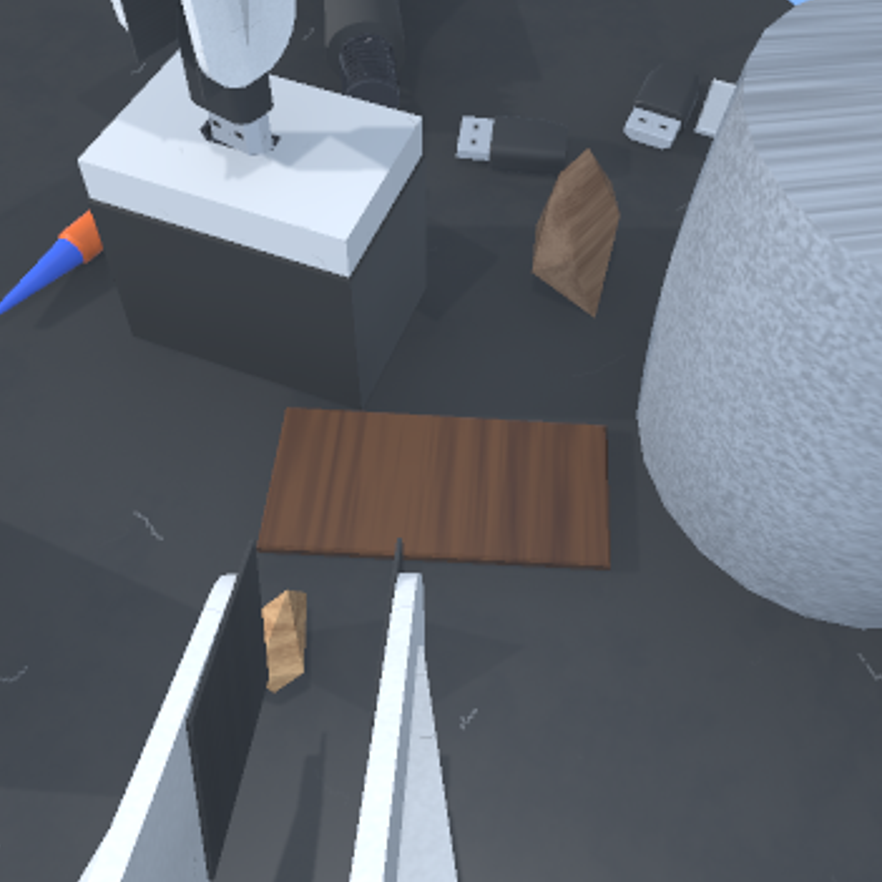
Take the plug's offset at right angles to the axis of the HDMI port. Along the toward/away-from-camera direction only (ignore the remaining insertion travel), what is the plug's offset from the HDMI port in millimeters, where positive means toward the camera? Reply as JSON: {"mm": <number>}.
{"mm": 4.7}

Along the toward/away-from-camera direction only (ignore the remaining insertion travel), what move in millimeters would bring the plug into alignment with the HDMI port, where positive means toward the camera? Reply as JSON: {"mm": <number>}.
{"mm": -4.7}

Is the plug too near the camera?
Yes

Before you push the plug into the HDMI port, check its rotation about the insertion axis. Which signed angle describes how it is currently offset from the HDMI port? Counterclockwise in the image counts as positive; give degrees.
-16.3°

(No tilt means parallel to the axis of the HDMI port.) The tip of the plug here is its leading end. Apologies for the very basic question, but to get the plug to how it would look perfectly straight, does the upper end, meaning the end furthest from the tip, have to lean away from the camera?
No

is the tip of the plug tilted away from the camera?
no
